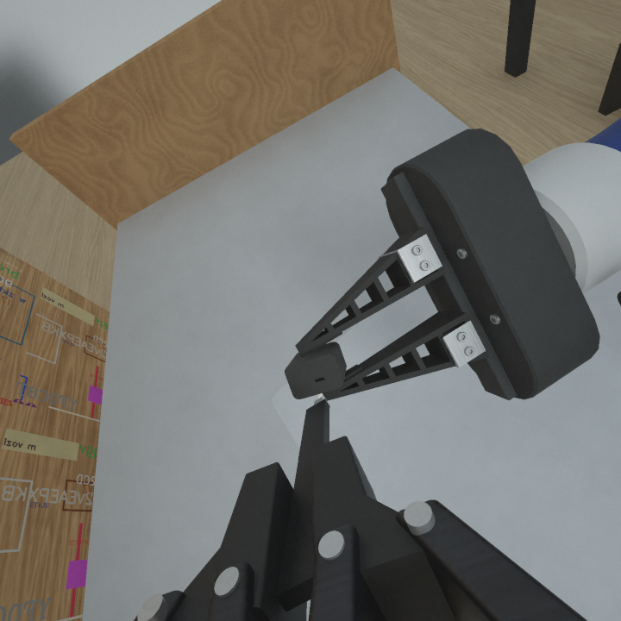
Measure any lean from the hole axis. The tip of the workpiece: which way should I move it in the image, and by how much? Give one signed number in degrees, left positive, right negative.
-5°
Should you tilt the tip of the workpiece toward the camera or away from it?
toward
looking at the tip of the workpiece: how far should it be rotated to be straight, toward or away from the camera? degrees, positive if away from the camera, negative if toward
-2°
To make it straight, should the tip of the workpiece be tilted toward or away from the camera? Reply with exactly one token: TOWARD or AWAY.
TOWARD
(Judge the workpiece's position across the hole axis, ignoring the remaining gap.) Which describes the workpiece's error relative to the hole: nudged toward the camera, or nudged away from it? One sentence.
It's nudged away from the camera.
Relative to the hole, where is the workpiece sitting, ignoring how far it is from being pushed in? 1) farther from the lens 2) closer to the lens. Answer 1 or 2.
1
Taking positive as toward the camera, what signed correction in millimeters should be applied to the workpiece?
+5 mm
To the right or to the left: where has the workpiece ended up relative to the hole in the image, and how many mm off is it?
To the right, 3 mm
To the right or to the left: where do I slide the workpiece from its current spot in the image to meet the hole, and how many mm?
To the left, 3 mm
